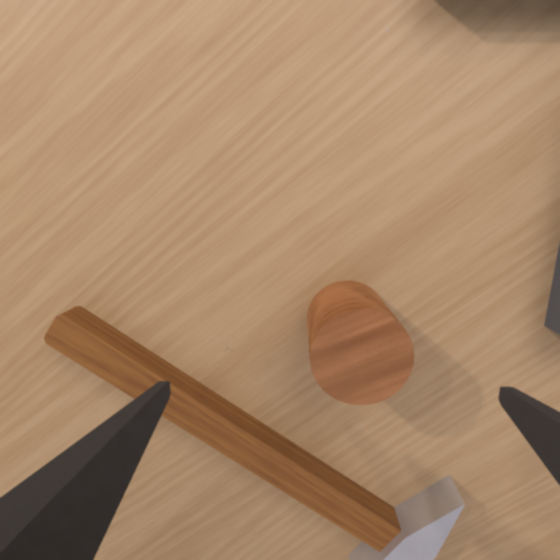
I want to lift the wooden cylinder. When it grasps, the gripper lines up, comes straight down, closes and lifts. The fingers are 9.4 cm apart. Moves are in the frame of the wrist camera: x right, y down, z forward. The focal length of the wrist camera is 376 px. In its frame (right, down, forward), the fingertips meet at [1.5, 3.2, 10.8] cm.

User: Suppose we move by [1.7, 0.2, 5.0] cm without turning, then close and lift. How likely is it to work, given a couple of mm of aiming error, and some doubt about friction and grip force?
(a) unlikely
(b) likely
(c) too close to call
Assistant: b

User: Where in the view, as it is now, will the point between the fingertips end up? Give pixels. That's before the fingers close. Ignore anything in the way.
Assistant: [354, 359]

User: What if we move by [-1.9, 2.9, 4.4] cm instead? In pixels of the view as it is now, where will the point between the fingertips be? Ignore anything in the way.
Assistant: [270, 431]

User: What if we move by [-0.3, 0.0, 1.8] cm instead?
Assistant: [316, 373]

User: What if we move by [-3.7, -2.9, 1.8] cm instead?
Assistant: [214, 288]

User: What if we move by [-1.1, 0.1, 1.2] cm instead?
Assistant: [292, 383]

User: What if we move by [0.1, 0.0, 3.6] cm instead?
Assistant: [322, 362]

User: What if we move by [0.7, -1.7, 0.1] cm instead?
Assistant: [356, 329]
